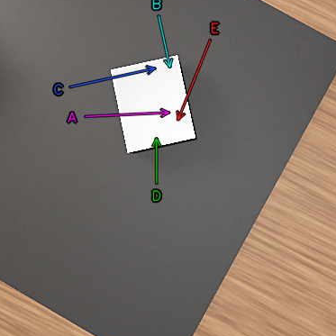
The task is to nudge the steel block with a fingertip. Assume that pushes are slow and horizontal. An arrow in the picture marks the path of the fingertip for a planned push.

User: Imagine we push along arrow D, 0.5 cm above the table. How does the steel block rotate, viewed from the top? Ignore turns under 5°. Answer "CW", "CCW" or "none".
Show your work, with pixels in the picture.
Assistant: The push goes from [156, 183] to [156, 138].
In the picture, it goes mostly up.
The center of mass is at [155, 105].
The push's line passes through the center of mass.
Pushing up, through the center of mass, slides it with almost no turn.
Answer: none
